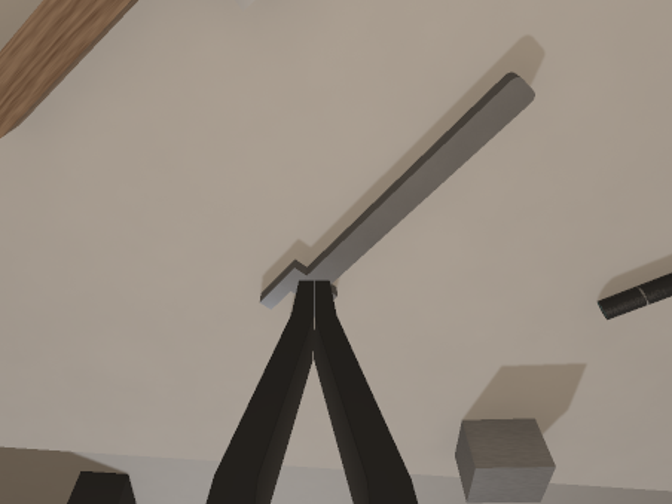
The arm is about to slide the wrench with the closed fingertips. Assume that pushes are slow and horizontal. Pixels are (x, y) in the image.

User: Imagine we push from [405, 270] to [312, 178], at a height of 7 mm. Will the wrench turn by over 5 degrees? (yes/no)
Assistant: yes
